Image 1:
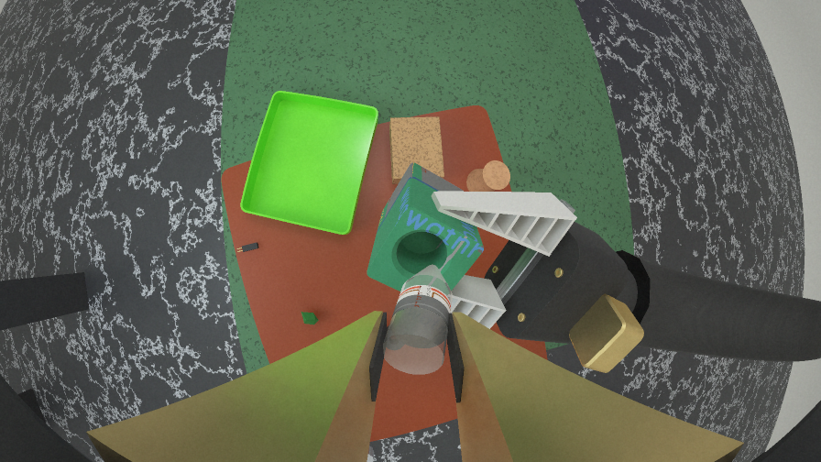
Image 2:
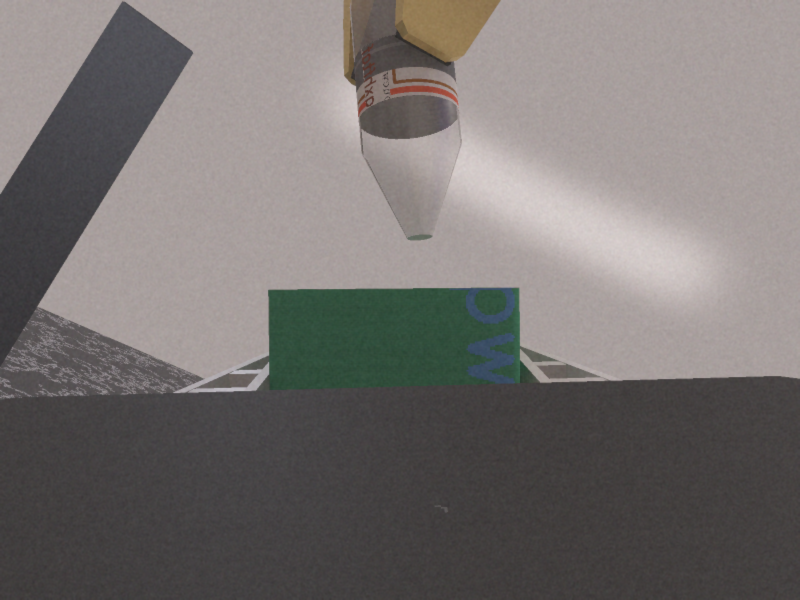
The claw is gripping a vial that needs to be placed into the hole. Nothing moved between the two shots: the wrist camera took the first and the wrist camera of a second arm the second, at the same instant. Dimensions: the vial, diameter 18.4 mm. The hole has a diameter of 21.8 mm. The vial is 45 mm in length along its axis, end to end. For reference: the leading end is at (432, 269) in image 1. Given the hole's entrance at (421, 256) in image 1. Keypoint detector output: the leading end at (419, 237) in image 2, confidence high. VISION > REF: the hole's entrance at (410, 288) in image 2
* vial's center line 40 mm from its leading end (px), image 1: (415, 344)
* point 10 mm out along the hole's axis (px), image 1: (421, 270)
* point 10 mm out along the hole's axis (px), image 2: (410, 234)
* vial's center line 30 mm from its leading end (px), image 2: (405, 79)
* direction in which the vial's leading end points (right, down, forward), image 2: [0.09, 0.99, -0.12]
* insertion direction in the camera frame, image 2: [0.01, 1.00, 0.02]
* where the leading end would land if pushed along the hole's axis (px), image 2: (420, 288)
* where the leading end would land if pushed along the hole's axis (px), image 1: (431, 257)
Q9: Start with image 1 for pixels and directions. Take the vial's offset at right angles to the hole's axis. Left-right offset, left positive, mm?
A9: -4 mm
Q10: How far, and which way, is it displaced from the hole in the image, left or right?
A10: 4 mm right
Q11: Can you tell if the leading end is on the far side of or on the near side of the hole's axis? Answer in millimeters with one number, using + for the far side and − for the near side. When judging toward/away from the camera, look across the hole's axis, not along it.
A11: 0
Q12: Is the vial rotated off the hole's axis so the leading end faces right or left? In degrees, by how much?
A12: right, 9.1°
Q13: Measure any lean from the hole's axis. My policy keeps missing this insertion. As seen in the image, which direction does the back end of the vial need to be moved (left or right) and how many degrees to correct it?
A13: Right, 9.1 degrees
